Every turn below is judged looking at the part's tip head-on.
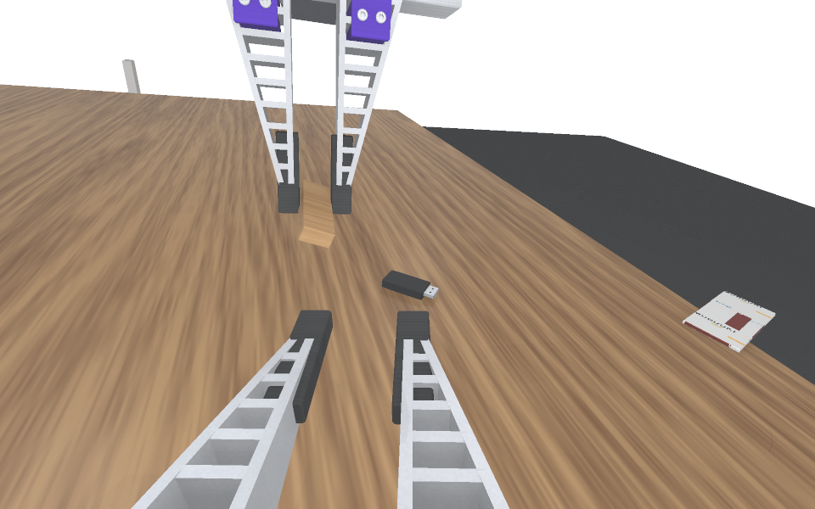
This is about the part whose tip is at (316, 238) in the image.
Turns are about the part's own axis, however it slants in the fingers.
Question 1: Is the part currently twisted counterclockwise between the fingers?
no

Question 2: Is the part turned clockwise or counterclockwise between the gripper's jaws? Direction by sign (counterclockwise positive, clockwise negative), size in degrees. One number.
-19
